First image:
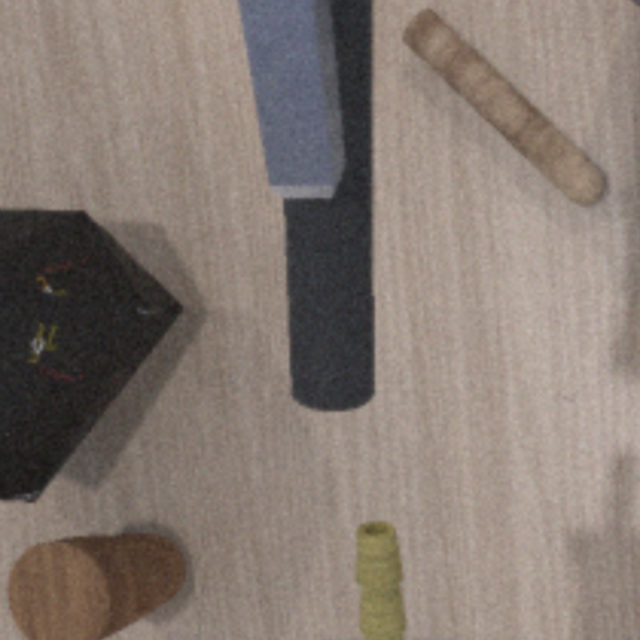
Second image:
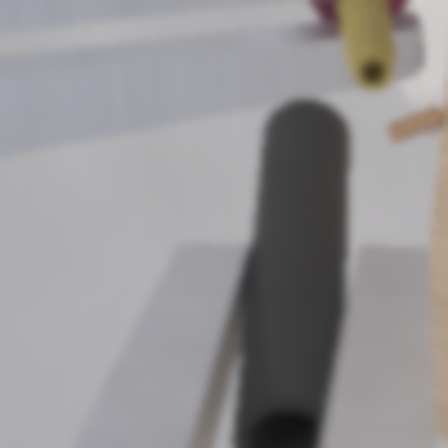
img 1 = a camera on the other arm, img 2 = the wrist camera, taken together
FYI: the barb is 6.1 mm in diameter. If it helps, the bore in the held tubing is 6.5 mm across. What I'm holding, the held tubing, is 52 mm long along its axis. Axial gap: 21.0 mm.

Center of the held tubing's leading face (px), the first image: (332, 394)
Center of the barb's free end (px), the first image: (375, 529)
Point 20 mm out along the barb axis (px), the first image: (364, 377)
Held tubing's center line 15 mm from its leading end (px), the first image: (330, 266)
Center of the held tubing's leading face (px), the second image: (306, 136)
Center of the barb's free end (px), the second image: (373, 73)
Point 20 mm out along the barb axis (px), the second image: (385, 146)
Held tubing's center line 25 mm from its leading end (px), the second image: (298, 265)
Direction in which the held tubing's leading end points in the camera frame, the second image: [-0.05, -0.51, 0.86]
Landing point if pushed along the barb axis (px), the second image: (301, 59)
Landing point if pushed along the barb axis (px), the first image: (347, 560)

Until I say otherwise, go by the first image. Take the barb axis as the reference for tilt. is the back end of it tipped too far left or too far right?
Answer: right

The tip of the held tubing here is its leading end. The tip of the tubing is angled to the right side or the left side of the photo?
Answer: It is angled to the left side.

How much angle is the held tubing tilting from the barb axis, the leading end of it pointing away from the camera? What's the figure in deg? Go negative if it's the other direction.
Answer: 4.6

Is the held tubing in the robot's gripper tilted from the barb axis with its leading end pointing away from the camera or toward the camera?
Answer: Away

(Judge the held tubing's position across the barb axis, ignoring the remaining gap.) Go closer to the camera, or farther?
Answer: Farther.

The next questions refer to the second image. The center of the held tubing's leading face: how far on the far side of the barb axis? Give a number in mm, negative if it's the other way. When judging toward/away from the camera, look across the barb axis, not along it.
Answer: -2.7

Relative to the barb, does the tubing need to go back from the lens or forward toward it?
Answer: Back from the lens, 2.7 mm.

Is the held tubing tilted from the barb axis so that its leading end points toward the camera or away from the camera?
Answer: Toward

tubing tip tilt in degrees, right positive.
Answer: 4.0

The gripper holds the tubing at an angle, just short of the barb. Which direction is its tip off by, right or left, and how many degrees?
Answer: Right, 4.0 degrees
